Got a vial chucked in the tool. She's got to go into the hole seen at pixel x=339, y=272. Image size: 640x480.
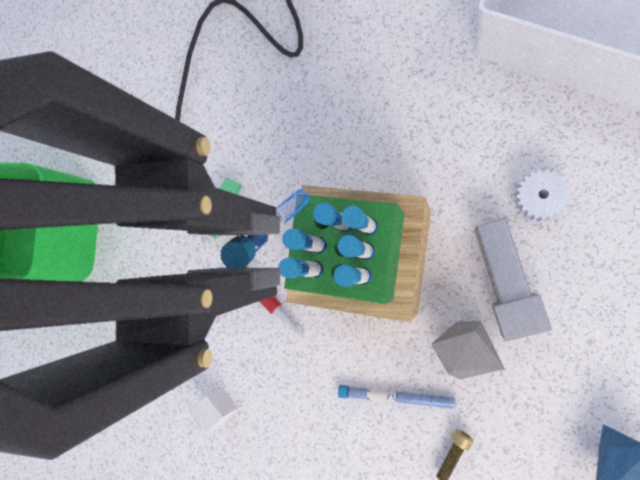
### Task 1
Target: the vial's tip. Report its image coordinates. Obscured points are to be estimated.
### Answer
(302, 196)
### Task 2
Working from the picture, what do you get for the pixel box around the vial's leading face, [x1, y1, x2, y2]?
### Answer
[295, 189, 309, 203]
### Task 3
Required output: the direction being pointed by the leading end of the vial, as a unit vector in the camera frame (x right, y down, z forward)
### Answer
[0.22, -0.30, 0.93]
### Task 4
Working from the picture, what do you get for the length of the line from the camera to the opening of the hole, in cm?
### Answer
29.5 cm
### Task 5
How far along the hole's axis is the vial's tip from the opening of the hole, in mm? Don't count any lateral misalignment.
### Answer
Hard to tell from nearly end-on: roughly 40 to 70 mm. A side view would help.
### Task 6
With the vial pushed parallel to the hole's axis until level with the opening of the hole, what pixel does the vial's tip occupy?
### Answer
(325, 208)
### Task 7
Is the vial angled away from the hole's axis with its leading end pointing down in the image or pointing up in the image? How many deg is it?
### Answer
Up, 21.7°
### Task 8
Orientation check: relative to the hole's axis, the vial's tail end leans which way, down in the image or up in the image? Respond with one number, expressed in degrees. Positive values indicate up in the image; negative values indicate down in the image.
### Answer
-21.7
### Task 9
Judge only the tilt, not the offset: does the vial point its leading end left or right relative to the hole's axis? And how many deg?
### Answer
Left, 1.7°
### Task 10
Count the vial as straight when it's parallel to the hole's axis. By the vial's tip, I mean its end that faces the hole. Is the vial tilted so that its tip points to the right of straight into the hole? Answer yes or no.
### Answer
no
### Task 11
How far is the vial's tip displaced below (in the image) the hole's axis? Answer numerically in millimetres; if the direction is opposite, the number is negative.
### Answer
-38.9
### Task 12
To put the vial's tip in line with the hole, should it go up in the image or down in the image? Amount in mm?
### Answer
Down, 38.9 mm
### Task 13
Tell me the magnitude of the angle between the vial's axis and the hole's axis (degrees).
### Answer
21.8°
